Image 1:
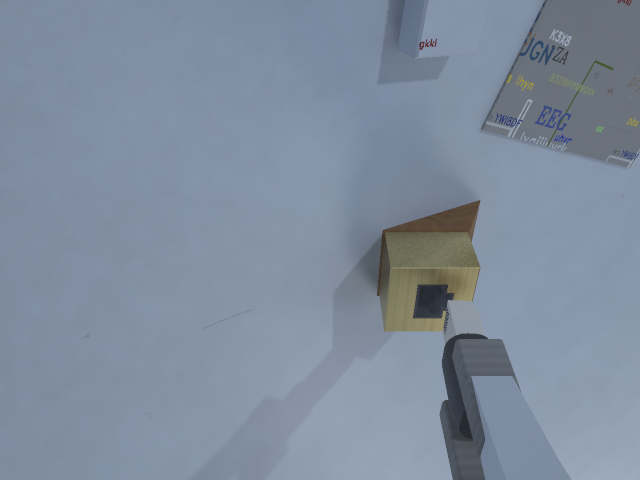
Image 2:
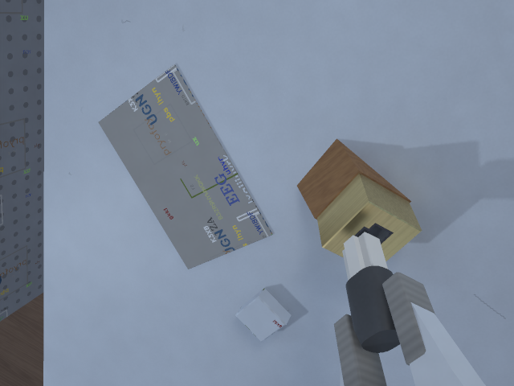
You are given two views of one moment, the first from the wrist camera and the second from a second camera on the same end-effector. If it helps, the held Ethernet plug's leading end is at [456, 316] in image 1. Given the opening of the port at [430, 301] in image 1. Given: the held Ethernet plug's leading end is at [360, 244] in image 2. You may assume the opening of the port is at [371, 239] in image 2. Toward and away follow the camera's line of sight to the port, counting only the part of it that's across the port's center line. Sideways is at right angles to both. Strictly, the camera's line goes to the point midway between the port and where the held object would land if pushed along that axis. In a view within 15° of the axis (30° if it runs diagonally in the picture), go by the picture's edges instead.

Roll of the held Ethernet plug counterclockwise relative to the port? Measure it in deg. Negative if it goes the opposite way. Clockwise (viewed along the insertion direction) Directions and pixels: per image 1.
0
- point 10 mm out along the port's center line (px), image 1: [436, 326]
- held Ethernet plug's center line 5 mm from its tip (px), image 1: [459, 327]
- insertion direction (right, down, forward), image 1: [0.00, -0.60, 0.80]
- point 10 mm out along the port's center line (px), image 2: [377, 259]
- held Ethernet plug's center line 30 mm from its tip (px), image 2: [378, 321]
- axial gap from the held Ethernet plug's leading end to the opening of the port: 6.0 mm
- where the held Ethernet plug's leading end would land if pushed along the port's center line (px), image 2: [357, 232]
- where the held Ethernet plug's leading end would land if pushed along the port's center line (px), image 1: [452, 301]
